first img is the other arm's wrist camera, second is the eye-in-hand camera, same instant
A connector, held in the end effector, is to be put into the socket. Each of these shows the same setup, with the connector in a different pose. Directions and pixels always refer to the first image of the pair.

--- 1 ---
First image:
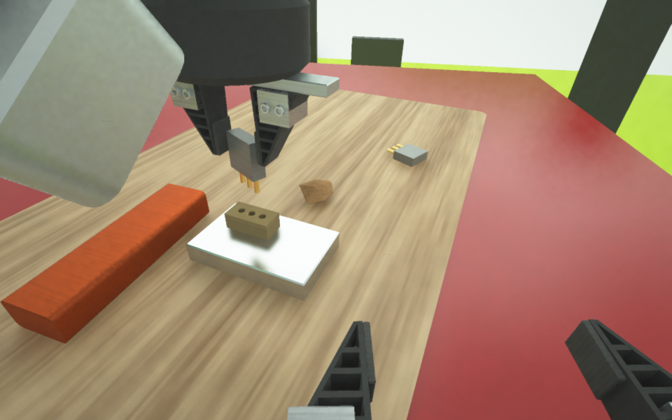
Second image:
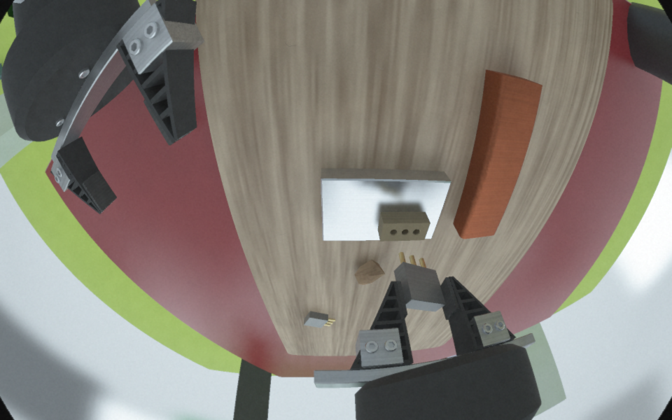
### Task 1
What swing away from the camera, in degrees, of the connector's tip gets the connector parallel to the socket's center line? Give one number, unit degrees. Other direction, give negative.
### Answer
0
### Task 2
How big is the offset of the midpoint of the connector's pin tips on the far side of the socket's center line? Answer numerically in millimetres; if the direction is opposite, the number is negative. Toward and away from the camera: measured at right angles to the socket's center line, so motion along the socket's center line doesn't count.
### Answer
1.6
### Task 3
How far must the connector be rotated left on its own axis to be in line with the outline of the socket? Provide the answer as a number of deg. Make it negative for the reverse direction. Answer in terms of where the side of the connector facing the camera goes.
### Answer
-23
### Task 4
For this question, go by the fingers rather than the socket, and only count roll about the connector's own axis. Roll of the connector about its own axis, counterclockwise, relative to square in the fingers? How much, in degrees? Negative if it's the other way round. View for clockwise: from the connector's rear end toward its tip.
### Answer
-23
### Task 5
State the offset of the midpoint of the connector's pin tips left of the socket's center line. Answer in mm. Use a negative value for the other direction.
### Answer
-1.2
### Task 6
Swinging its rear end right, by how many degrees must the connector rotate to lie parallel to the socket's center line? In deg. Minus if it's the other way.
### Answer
-1
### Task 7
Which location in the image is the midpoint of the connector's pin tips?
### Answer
[250, 186]
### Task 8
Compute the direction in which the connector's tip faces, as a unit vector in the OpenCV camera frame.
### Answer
[-0.03, 0.82, 0.57]
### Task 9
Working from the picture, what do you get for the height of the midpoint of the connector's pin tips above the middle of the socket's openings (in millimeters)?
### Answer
19.1 mm

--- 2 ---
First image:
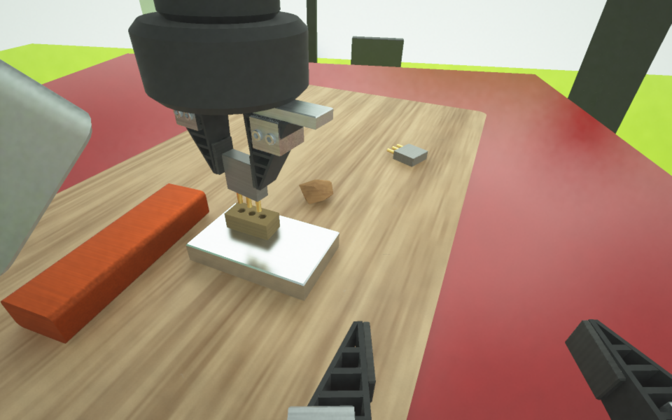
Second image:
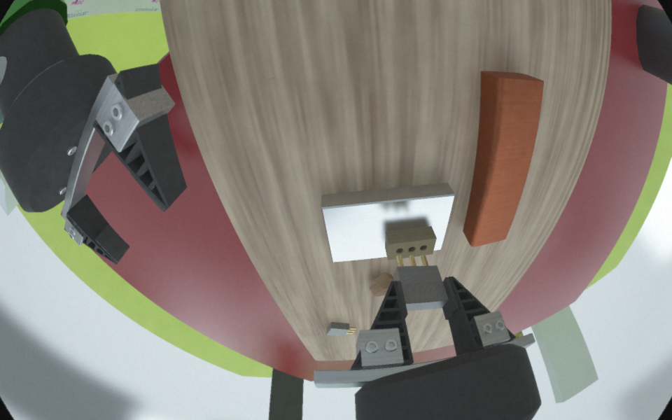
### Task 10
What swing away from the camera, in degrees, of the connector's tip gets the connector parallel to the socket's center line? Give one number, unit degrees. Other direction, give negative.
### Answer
0
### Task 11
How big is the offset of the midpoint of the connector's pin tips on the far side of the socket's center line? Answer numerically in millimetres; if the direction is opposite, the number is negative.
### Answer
-6.3
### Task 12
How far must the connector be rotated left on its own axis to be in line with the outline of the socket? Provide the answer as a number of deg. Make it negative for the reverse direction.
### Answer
-11
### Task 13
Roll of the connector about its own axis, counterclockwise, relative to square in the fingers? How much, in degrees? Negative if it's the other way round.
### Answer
-3
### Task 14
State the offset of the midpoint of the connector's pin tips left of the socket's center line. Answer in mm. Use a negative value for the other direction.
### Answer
0.7
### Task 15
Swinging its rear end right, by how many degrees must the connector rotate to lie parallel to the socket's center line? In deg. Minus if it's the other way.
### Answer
0
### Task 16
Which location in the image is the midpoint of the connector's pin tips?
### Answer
[249, 206]
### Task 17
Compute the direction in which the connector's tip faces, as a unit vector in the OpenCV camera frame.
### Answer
[-0.02, 0.82, 0.58]
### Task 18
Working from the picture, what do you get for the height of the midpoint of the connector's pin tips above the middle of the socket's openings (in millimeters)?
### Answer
9.7 mm

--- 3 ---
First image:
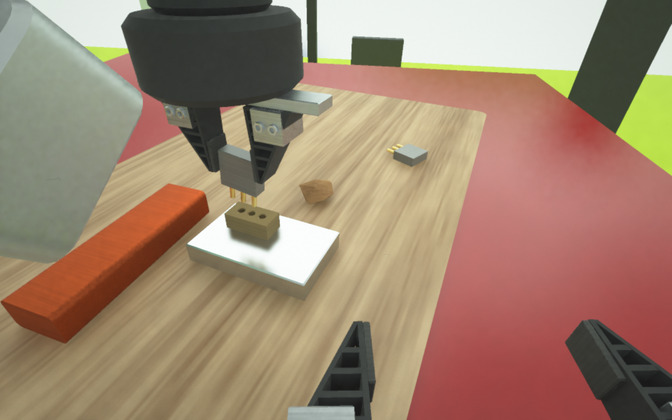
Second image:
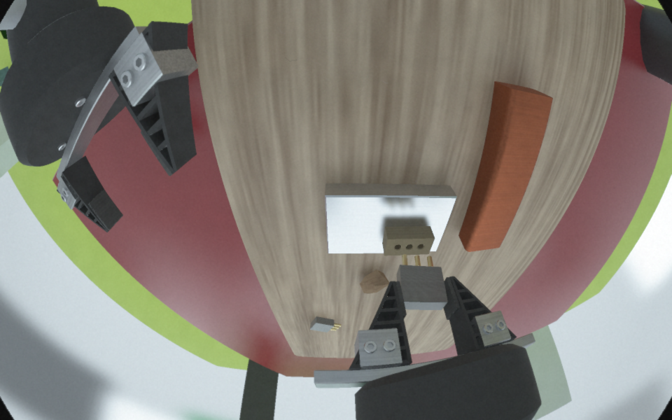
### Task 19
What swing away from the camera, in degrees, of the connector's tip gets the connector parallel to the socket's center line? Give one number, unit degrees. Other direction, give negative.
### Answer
-4
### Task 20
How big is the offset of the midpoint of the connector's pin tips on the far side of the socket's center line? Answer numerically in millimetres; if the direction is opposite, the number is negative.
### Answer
-2.8
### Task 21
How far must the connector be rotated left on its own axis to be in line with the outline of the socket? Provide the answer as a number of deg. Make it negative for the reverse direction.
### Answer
-1
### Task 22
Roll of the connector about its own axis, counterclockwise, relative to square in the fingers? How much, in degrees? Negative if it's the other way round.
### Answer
0
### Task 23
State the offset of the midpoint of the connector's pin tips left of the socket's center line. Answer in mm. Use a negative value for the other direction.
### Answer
4.0
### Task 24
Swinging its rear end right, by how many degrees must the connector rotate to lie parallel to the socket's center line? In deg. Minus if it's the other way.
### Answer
-5
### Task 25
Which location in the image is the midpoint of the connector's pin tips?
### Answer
[243, 201]
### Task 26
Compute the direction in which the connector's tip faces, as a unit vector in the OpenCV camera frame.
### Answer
[-0.12, 0.78, 0.61]
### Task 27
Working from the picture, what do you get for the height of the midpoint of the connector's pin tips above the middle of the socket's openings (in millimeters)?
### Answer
12.0 mm

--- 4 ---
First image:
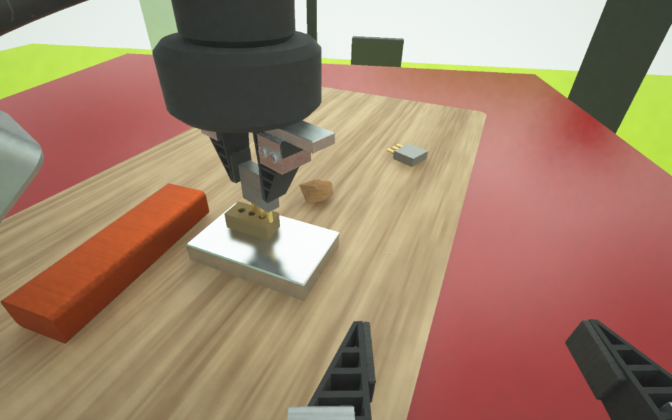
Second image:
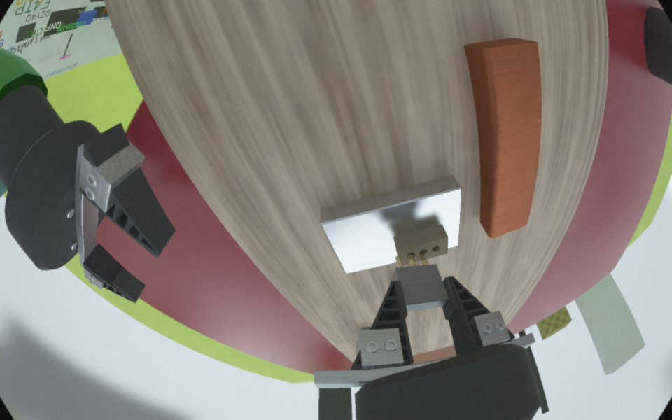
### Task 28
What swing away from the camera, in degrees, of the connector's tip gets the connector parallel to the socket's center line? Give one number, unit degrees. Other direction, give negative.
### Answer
2
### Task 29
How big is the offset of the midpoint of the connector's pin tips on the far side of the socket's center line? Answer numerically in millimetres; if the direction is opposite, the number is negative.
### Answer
-5.6
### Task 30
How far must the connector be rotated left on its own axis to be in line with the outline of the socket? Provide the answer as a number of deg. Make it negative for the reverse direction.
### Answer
-19
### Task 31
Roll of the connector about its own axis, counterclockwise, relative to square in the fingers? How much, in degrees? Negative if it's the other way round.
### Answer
0
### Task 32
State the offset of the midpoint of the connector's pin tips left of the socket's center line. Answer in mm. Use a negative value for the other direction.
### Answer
-6.6
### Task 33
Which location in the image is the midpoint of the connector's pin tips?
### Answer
[262, 216]
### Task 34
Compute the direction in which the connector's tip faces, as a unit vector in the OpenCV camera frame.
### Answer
[-0.02, 0.84, 0.55]
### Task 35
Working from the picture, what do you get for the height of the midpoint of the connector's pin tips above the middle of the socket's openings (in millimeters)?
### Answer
0.4 mm

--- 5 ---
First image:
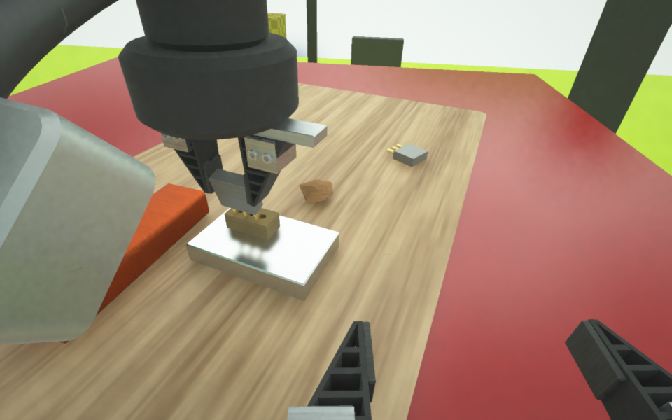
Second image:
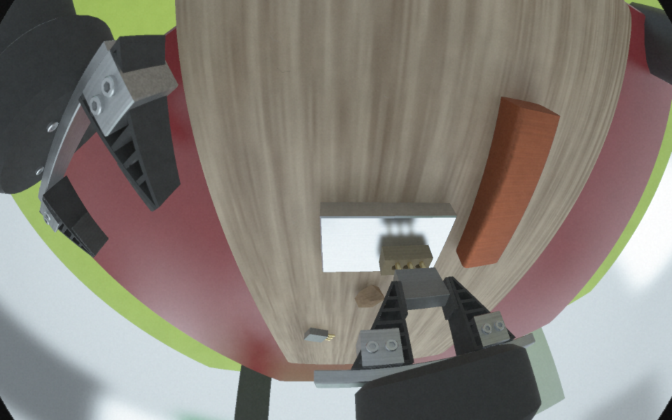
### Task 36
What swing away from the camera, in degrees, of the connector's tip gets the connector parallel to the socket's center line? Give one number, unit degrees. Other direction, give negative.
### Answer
-12
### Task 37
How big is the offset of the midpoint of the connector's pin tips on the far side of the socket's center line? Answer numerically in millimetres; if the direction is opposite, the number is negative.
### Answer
-3.8
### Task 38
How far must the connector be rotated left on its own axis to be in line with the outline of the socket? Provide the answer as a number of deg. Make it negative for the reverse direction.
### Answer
0
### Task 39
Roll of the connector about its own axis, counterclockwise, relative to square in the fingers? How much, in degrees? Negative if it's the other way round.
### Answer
0
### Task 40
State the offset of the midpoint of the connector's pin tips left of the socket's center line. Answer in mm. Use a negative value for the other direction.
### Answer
3.2
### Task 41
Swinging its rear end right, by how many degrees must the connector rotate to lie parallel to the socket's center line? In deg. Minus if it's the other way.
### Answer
10
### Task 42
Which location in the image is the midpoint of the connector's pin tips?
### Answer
[247, 215]
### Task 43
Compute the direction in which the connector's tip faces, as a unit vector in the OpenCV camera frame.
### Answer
[0.08, 0.65, 0.76]
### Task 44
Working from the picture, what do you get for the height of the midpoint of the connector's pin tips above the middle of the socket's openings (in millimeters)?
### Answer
1.1 mm

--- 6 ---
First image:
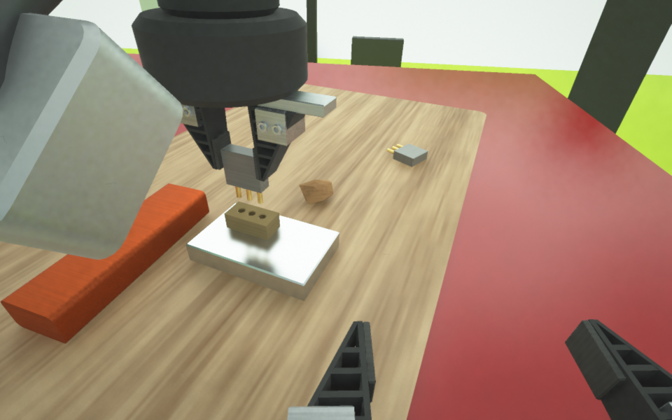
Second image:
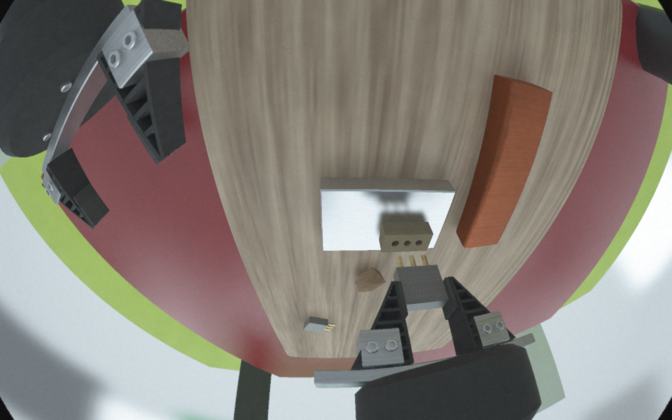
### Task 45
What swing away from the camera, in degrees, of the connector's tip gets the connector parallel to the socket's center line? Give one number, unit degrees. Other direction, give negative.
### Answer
0
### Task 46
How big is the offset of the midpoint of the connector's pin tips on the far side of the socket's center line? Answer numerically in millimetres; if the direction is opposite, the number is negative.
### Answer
0.0
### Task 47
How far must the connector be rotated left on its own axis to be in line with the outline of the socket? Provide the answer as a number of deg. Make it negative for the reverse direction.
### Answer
0
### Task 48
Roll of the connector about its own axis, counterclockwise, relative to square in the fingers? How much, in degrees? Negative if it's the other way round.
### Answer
0
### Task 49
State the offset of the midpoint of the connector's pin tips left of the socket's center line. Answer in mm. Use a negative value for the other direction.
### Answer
0.0
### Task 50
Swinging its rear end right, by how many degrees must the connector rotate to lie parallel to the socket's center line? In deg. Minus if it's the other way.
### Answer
0
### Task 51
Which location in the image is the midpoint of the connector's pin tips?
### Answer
[249, 199]
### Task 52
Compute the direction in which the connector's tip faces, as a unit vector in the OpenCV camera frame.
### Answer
[-0.02, 0.82, 0.58]
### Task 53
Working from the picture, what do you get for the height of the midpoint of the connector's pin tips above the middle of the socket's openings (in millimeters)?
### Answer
10.8 mm
